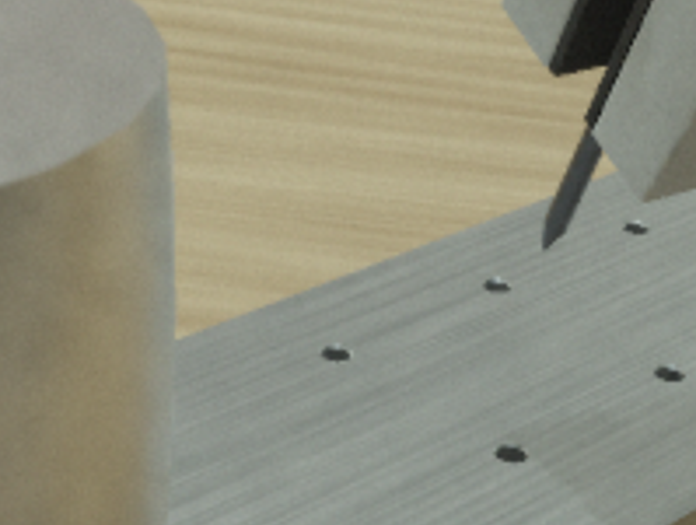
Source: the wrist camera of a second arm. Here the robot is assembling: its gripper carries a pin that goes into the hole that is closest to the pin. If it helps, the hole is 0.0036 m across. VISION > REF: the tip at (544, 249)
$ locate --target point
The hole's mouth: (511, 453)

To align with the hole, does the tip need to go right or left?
Left

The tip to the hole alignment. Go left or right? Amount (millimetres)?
Left, 1.1 mm

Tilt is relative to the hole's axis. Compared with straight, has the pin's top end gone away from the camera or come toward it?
Toward

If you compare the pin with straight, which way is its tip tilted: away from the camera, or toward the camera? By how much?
Away from the camera, 22 degrees

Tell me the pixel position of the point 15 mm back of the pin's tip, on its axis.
(585, 159)

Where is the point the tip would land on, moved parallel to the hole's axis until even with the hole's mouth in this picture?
(521, 450)

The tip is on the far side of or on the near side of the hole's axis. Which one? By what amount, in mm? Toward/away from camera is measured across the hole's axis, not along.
Far side, 0.8 mm

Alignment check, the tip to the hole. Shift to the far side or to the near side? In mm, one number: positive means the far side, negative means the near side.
-0.8

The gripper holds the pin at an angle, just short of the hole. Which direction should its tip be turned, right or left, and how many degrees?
Right, 12 degrees

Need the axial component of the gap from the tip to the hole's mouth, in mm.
26.0 mm

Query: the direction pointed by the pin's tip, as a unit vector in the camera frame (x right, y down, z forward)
[-0.27, 0.64, 0.72]
